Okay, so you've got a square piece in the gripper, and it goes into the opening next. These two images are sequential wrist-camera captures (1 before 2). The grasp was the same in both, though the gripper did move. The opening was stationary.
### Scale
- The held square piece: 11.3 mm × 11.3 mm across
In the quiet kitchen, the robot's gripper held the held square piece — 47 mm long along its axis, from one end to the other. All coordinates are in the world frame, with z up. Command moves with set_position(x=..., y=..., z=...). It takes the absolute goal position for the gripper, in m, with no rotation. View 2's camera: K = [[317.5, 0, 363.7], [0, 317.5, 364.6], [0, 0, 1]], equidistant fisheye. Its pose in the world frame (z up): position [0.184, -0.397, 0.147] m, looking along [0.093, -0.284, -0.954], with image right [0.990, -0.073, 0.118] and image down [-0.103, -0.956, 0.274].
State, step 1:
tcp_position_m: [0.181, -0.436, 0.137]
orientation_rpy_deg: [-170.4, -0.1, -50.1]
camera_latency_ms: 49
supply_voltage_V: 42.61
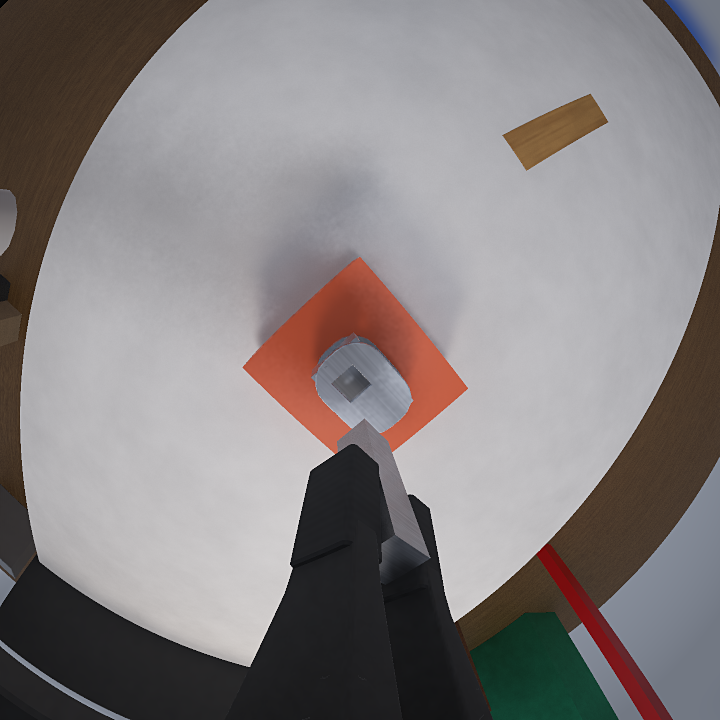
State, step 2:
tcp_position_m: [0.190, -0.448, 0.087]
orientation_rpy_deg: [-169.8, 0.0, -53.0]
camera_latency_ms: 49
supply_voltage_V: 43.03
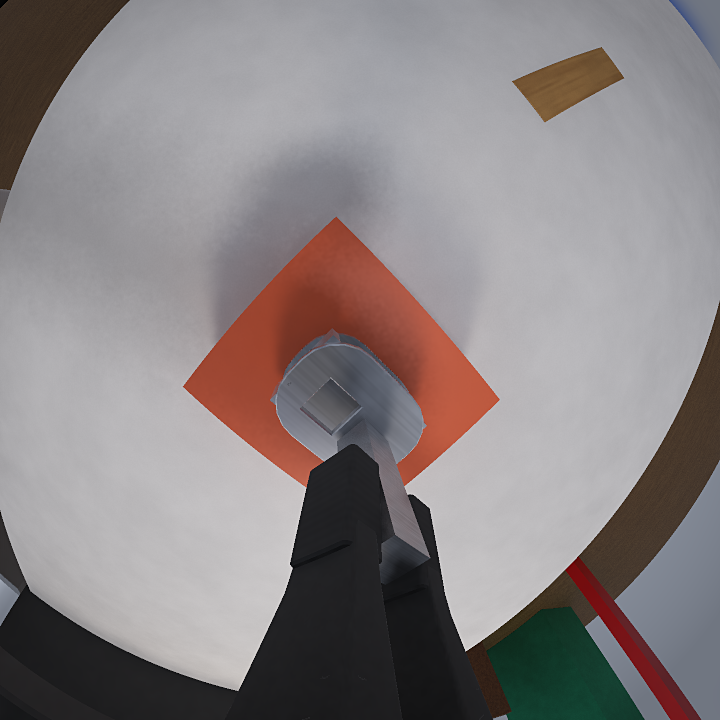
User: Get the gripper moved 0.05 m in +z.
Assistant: set_position(x=0.190, y=-0.448, z=0.137)
